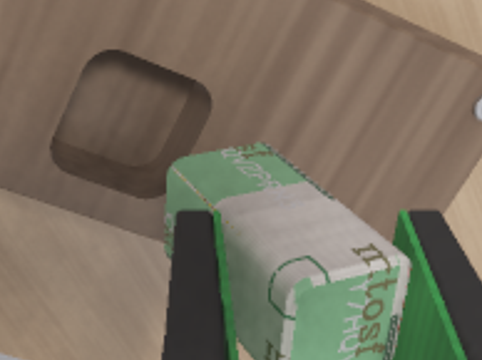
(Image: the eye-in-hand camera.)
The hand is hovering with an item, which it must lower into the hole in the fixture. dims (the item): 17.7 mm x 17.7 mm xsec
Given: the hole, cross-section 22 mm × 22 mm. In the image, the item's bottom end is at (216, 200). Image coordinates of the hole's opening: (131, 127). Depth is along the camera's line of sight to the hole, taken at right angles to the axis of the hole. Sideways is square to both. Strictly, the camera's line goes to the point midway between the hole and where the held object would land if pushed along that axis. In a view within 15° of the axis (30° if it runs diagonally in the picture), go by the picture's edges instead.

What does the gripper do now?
Swing the item's tail end 13° left and 7° closer to the camera, pivoting on its tip. Twist it 25° clockwise, as seen from its tail end. Move the item 7.6 mm left and 10.4 mm closer to the camera. Then push it straight in.
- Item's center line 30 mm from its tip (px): (324, 306)
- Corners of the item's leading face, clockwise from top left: (170, 161), (266, 143), (258, 234), (167, 255)
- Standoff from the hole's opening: 13.6 mm
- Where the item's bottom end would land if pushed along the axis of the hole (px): (197, 161)
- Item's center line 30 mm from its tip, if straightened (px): (270, 310)
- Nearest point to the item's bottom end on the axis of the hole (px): (144, 164)
